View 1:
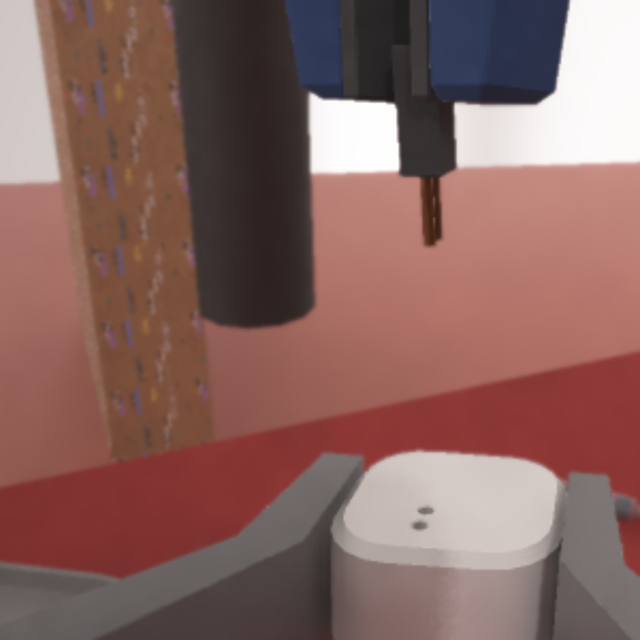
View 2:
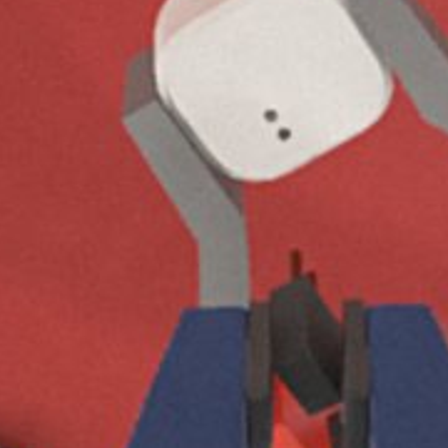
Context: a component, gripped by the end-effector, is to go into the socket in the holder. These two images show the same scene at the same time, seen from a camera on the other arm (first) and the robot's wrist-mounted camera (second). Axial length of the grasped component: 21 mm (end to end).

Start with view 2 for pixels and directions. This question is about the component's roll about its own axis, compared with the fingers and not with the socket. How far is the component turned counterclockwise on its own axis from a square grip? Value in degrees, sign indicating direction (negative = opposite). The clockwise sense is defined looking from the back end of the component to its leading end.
29
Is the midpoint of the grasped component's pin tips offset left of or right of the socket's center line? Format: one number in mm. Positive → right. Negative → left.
0.2
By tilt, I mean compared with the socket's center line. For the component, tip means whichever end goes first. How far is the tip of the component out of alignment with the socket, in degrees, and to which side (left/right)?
4 degrees, right
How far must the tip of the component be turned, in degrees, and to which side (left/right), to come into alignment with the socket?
4 degrees, left
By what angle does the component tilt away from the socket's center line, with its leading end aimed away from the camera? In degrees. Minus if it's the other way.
-2
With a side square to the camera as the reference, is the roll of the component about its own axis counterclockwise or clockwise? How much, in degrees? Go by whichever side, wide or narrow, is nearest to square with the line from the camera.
Counterclockwise, 28°
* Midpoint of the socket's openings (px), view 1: (423, 517)
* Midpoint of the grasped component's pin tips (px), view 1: (433, 242)
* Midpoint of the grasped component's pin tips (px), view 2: (303, 264)
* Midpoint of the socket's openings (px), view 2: (277, 125)
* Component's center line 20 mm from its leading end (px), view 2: (308, 378)
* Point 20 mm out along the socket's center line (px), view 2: (290, 199)
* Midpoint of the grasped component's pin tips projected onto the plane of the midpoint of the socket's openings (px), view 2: (278, 123)
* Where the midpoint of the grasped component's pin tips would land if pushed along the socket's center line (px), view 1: (425, 516)
